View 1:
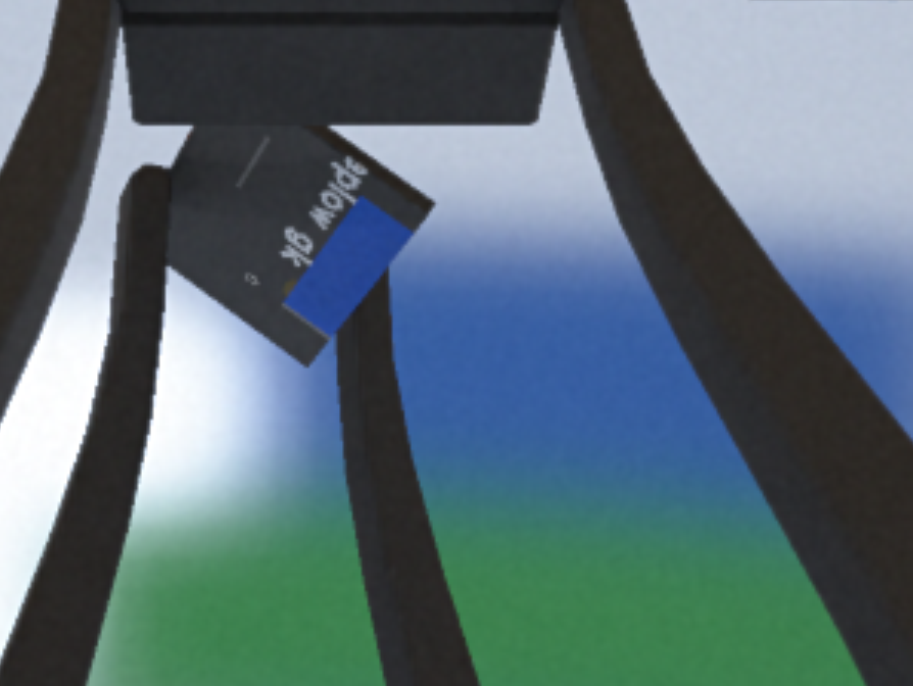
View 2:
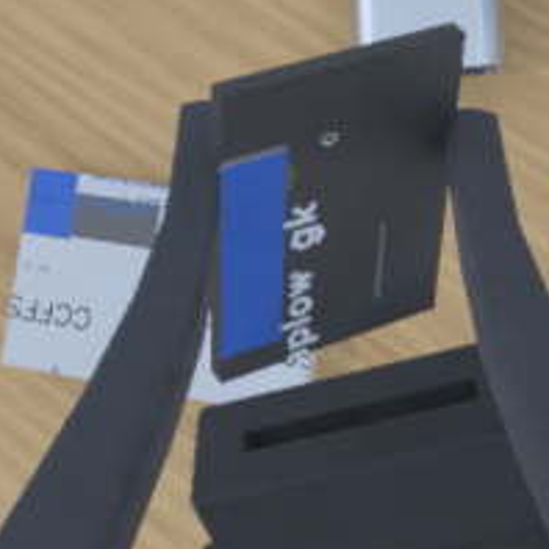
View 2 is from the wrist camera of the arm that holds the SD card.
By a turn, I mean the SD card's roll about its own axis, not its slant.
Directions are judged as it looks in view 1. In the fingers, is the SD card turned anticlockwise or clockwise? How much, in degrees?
clockwise, 30°
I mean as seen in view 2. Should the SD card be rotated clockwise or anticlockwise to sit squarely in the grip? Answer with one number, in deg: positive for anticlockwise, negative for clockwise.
-30
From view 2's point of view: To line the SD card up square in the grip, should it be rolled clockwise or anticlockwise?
clockwise
